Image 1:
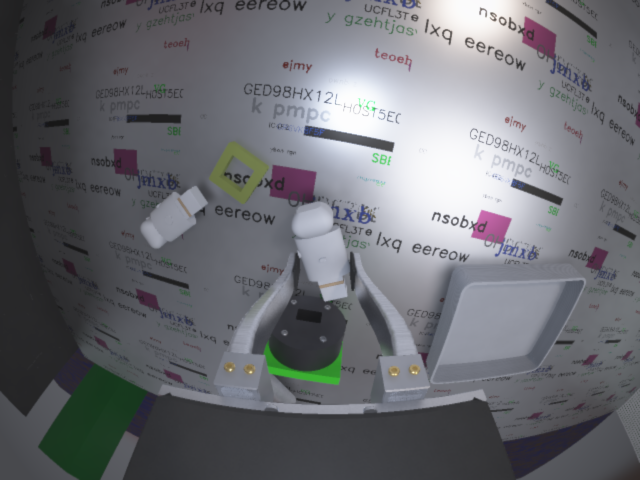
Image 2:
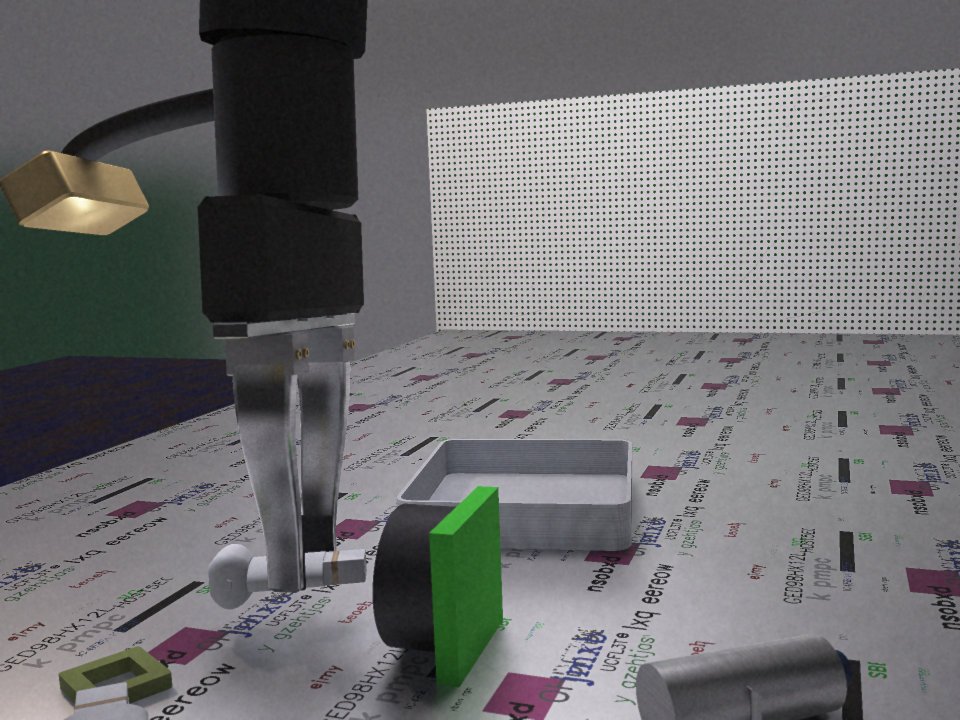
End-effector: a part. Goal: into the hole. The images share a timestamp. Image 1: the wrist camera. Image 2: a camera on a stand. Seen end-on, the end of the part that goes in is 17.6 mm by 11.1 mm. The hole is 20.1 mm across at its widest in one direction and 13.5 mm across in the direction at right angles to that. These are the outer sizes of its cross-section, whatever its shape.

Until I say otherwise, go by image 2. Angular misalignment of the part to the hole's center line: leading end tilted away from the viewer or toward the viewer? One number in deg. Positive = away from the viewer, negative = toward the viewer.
+19.9
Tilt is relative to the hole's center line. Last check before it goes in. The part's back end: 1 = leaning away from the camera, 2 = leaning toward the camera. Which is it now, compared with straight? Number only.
2
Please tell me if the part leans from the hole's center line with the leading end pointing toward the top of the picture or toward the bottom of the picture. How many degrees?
Up, 9.4°
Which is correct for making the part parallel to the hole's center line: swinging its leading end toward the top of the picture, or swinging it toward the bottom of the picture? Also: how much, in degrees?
Down, 9.4°
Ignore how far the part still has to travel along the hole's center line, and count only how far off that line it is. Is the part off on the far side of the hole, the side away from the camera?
Yes
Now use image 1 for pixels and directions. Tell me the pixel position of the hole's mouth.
[309, 315]
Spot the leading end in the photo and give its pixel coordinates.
[335, 294]
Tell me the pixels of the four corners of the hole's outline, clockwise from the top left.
[298, 308], [322, 312], [320, 323], [295, 319]
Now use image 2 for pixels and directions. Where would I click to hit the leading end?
[365, 565]
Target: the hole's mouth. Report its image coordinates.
[402, 585]
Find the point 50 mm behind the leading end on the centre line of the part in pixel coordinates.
[257, 574]
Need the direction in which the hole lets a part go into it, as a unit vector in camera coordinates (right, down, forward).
[0.95, 0.01, -0.30]
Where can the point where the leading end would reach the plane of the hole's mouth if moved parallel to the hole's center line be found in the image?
[416, 569]
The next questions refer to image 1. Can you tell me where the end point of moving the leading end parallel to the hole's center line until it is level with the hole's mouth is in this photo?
[331, 319]
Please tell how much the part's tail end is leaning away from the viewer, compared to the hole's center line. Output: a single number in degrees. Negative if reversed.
+1.3
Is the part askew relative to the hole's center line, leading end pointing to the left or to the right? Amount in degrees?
Right, 21.9°
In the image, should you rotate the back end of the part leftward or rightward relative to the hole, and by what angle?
Rightward, 21.9°
